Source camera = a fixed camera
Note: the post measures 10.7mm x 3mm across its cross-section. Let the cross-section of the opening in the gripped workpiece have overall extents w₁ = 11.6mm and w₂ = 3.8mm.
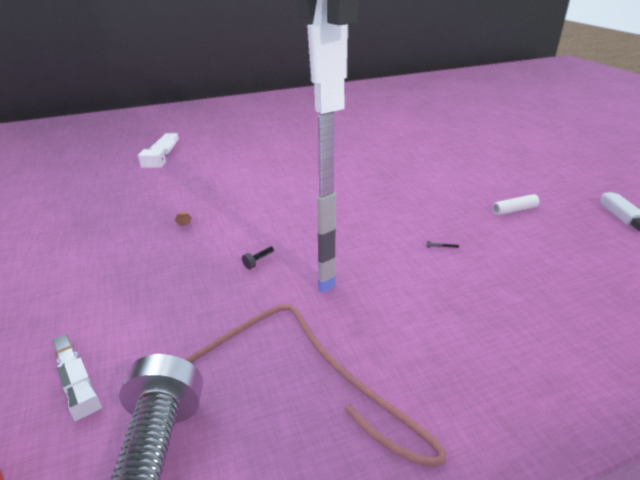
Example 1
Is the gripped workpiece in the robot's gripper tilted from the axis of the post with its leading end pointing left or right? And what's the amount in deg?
1° right
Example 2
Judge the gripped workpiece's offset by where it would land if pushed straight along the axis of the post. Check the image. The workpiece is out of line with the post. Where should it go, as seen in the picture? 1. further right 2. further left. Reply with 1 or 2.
2
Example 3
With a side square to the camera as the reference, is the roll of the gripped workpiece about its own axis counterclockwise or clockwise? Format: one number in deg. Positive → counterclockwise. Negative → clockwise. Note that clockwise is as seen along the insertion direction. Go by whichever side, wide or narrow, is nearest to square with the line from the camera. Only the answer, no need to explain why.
31
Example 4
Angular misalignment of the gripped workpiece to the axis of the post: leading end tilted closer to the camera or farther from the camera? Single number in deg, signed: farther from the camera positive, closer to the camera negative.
-2
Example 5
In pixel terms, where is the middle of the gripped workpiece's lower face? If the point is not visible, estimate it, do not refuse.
[329, 110]
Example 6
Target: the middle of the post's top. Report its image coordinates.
[326, 113]
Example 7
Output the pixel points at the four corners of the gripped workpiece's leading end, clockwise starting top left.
[315, 110], [337, 106], [344, 109], [321, 114]
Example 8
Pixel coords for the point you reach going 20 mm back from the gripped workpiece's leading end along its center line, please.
[329, 72]
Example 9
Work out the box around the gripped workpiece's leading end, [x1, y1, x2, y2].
[315, 106, 344, 114]
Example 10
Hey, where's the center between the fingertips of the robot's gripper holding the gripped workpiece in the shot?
[326, 19]
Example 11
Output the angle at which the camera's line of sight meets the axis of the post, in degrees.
71
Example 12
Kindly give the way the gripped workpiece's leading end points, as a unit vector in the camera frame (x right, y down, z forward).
[0.04, 0.84, 0.54]
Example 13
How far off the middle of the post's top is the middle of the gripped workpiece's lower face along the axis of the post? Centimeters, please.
0.12 cm
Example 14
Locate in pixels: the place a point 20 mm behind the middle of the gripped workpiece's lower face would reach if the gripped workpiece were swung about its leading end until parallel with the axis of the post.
[329, 72]
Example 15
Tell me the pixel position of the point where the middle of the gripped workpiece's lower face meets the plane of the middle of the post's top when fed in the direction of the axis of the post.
[329, 112]
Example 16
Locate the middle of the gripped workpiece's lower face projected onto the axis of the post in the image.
[326, 111]
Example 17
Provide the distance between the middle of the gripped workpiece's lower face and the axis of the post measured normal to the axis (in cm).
0.26
